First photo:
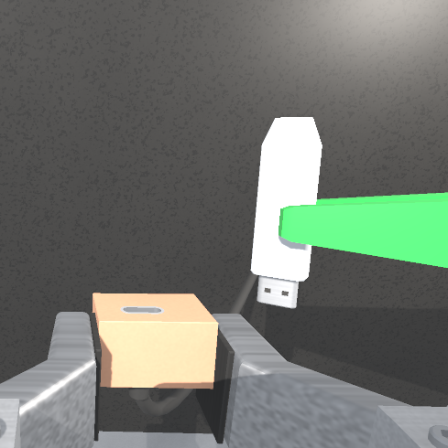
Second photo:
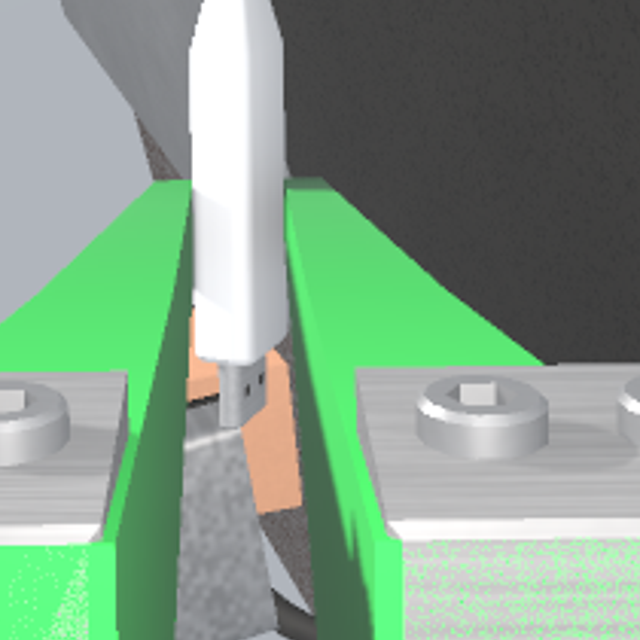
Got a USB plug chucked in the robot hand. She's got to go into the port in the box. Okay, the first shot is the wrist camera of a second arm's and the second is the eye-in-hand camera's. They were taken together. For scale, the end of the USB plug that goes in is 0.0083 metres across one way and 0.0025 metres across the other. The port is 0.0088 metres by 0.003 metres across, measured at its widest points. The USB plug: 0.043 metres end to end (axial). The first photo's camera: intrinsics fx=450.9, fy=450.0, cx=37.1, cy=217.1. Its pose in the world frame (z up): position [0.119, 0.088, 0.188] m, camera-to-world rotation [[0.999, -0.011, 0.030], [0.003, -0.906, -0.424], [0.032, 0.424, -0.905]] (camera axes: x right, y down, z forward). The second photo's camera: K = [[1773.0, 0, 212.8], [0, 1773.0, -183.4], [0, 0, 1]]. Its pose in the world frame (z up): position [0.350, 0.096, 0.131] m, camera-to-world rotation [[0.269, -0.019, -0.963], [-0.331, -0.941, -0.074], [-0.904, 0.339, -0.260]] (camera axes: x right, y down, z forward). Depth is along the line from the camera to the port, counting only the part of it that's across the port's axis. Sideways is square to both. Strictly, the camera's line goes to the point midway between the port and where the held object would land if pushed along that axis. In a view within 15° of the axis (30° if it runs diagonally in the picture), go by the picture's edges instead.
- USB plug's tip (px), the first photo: [275, 304]
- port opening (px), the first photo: [142, 309]
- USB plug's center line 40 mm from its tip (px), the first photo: [292, 132]
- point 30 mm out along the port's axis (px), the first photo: [147, 182]
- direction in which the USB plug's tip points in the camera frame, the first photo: [-0.03, 0.99, 0.11]
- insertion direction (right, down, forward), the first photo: [0.00, 0.98, 0.20]
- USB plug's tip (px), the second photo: [243, 416]
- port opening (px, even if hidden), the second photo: [166, 340]
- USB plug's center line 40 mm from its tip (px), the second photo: [236, 19]
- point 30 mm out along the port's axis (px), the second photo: [140, 87]
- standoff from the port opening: 0.8 mm
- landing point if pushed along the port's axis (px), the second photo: [244, 423]
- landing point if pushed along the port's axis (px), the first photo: [275, 307]
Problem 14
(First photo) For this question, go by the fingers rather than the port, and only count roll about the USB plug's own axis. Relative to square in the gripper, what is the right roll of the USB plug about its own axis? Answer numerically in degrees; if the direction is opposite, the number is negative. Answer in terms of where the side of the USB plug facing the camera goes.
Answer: -23
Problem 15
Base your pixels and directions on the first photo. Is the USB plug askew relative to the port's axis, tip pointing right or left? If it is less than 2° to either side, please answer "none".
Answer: none
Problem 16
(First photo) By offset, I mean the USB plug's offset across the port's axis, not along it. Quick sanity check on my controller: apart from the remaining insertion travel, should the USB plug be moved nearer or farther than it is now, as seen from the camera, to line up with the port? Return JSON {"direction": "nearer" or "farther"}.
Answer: {"direction": "nearer"}
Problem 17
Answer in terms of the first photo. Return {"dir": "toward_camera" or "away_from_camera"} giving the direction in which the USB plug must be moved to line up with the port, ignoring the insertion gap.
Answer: {"dir": "toward_camera"}
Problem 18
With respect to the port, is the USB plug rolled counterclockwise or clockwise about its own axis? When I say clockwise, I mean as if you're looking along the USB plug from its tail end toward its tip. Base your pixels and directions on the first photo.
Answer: clockwise
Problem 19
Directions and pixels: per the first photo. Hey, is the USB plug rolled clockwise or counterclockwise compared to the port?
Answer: clockwise
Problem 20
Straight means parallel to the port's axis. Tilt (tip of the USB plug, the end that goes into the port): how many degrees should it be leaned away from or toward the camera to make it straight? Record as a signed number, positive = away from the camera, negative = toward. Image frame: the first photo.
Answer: 5°
